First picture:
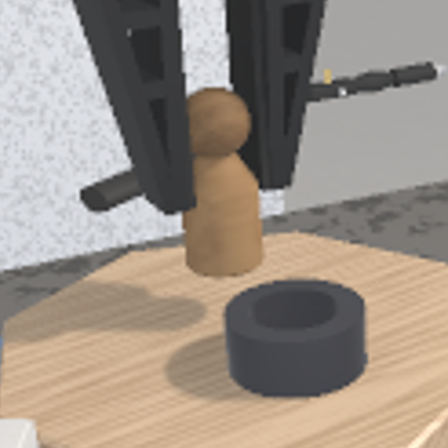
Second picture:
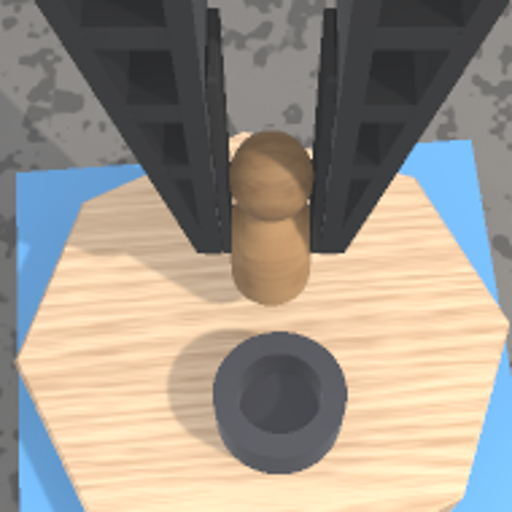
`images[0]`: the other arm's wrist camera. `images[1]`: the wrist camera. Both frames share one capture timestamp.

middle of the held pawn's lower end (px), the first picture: (225, 262)
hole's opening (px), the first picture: (294, 308)
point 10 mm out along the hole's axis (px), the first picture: (291, 259)
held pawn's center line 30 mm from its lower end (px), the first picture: (213, 120)
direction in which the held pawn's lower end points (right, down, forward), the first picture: [0.05, 0.92, 0.40]
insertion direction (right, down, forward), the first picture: [0.05, 0.92, 0.40]
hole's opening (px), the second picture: (279, 393)
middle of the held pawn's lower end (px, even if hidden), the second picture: (270, 271)
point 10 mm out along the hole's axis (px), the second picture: (280, 372)
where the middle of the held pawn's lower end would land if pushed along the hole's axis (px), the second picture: (270, 272)
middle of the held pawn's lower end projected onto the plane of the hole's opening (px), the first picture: (225, 263)
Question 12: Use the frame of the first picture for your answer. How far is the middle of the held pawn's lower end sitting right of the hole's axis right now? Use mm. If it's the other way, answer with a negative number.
-12.6
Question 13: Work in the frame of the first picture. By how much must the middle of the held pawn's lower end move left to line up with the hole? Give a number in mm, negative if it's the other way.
-12.6
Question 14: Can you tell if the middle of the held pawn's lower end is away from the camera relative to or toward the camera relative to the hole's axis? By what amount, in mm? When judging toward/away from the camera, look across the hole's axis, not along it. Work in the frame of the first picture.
away, 23.2 mm
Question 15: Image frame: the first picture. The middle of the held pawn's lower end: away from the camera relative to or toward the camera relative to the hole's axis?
away
